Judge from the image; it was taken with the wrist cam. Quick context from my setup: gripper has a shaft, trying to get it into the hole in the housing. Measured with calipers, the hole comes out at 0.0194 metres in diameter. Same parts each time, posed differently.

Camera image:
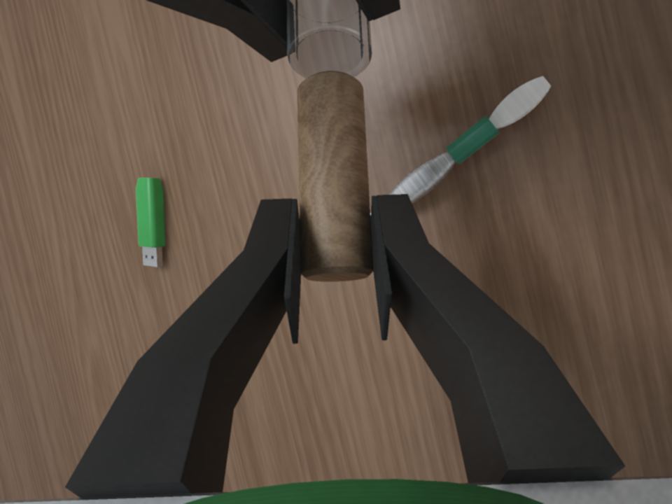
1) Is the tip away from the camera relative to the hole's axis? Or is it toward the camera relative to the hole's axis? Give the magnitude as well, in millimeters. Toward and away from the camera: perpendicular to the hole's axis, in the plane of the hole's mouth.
1.9 mm away
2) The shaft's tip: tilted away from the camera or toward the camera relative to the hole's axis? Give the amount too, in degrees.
1° toward

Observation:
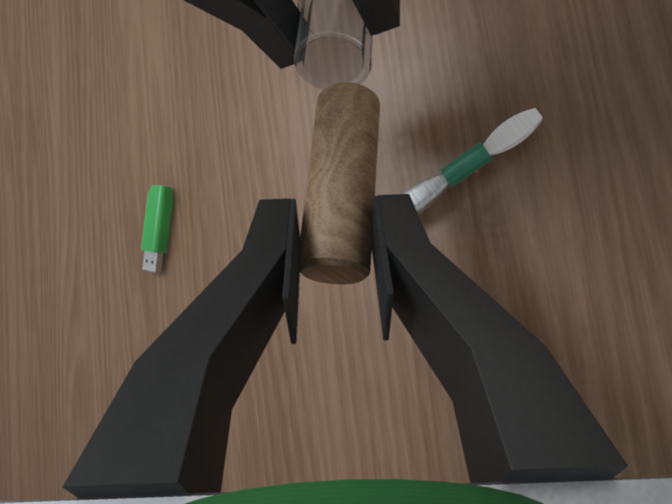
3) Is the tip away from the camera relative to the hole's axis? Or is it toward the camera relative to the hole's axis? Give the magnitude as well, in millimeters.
0.1 mm away
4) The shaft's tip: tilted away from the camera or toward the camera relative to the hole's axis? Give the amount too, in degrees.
1° toward

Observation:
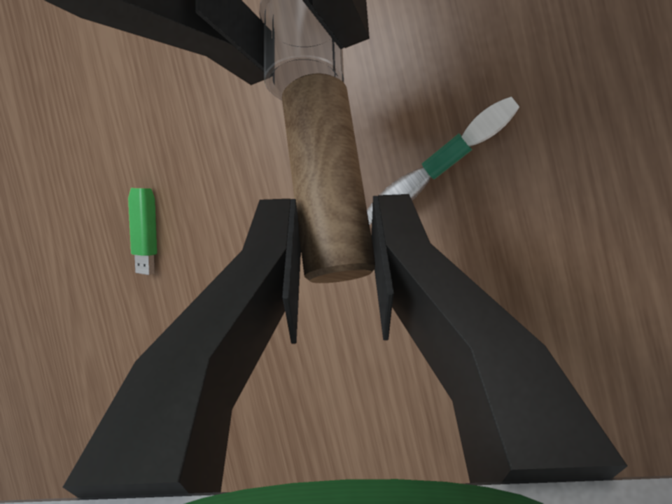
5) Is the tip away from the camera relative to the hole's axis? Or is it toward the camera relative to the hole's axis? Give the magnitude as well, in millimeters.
5.1 mm toward

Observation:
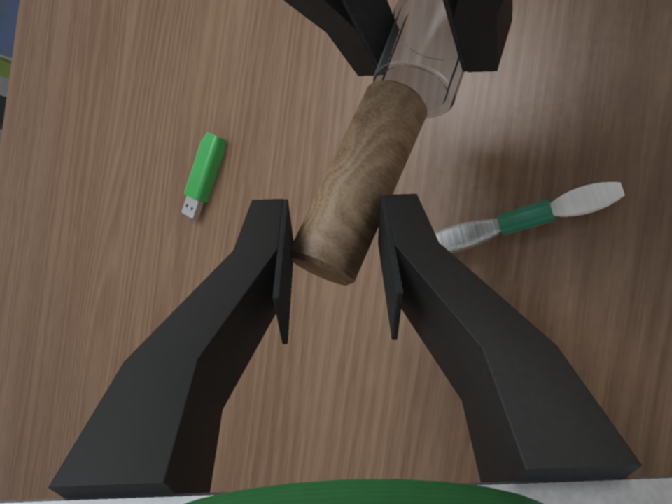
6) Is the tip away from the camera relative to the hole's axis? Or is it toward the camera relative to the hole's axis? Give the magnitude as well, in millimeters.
1.4 mm away
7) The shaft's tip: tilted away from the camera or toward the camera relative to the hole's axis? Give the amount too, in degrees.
0°

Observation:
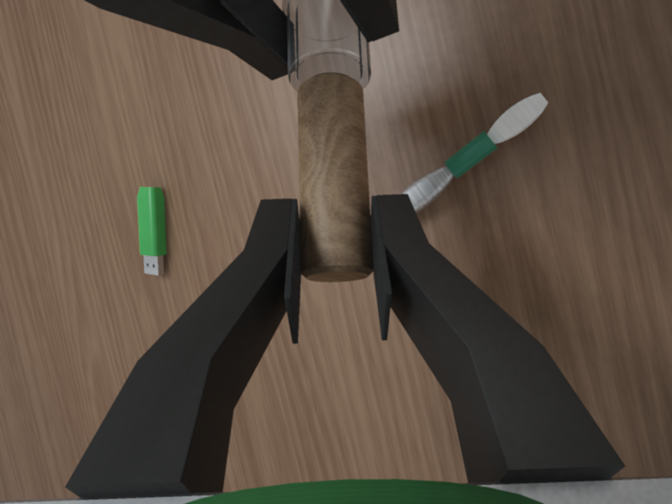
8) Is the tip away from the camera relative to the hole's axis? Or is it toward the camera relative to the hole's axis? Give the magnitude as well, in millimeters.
0.0 mm
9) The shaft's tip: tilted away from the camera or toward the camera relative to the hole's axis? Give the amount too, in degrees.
0°

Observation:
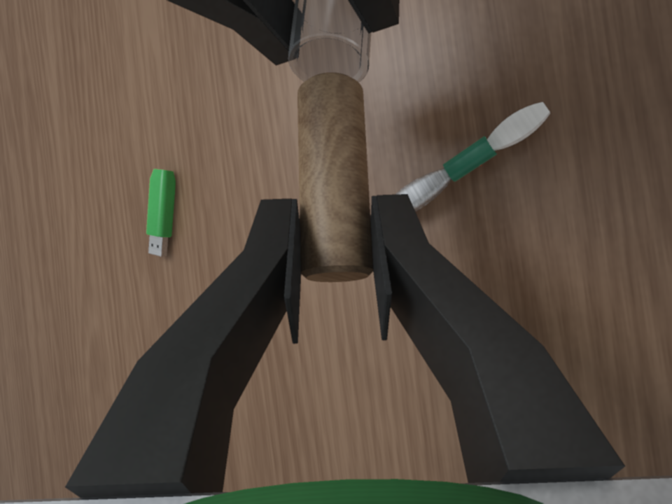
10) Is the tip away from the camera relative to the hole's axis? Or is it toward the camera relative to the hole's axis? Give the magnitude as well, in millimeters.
1.5 mm toward
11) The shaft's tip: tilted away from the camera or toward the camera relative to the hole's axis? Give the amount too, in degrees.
2° toward

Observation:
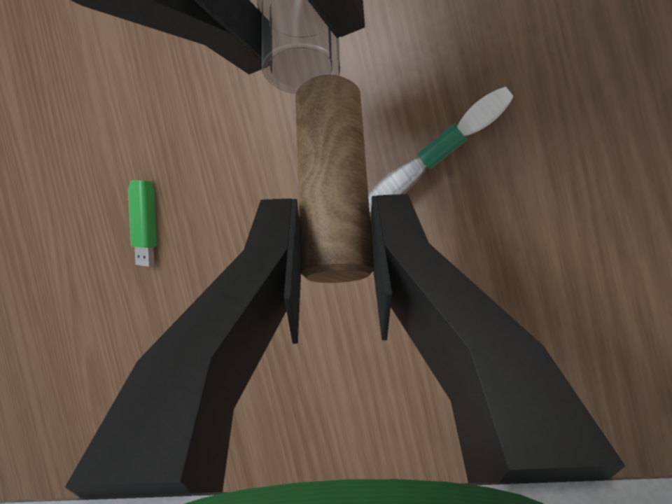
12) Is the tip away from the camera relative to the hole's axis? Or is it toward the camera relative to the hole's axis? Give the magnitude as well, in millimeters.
5.1 mm toward
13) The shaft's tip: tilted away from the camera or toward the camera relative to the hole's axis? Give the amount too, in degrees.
2° away

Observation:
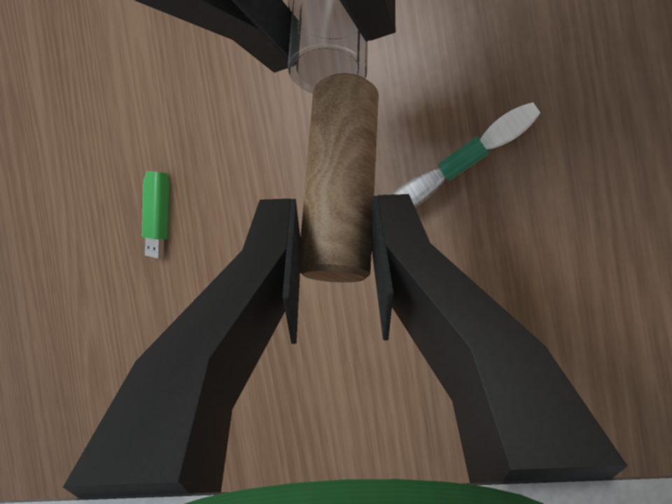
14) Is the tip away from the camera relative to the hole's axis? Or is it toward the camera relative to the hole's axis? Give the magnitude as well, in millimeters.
4.4 mm toward
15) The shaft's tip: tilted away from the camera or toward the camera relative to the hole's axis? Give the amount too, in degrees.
0°
